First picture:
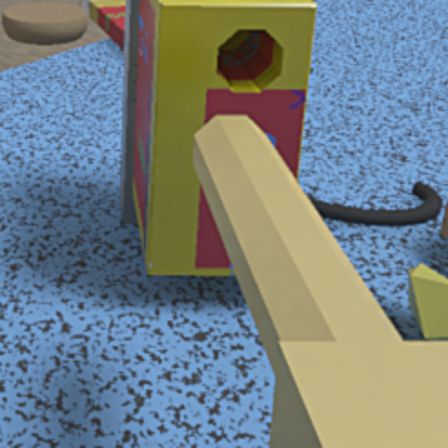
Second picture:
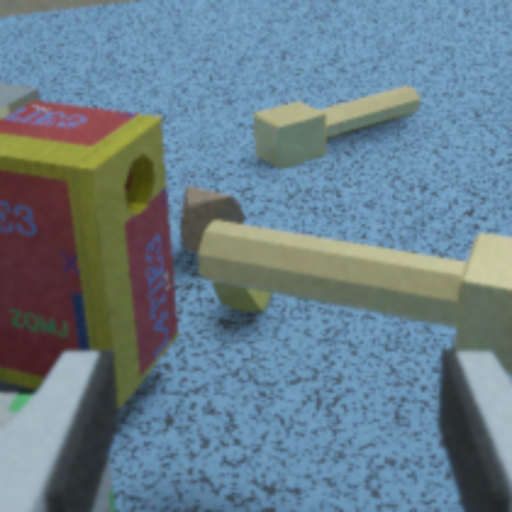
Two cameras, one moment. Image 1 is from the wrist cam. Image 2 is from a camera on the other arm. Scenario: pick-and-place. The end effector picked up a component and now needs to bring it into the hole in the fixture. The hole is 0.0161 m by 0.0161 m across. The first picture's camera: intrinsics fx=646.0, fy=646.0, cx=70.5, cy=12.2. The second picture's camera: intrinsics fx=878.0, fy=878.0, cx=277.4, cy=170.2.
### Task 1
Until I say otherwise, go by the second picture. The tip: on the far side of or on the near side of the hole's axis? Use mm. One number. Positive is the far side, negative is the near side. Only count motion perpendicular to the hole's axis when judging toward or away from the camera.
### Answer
-3.6
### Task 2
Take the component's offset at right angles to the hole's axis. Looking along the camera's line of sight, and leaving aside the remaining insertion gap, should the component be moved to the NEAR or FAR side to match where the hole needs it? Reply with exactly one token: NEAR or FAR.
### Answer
FAR
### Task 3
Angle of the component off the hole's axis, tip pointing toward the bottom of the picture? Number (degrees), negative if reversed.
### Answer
0
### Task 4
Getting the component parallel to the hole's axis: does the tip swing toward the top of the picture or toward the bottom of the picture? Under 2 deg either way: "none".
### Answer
none
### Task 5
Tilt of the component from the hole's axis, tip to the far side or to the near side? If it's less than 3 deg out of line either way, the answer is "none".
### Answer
none
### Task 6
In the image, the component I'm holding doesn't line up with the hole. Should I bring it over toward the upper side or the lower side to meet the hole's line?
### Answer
upper
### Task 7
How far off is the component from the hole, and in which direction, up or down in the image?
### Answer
14.4 mm down
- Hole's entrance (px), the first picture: (249, 60)
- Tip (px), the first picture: (228, 148)
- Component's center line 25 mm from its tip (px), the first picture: (263, 214)
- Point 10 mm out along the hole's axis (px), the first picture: (261, 75)
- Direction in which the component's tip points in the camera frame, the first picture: [0.00, -0.25, 0.97]
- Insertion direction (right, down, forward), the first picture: [0.00, -0.25, 0.97]
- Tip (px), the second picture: (211, 250)
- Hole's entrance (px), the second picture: (140, 184)
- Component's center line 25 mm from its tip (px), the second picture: (301, 266)
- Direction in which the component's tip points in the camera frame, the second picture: [-0.93, -0.13, 0.33]
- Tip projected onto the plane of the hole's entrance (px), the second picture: (124, 234)
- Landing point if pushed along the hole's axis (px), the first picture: (204, 100)
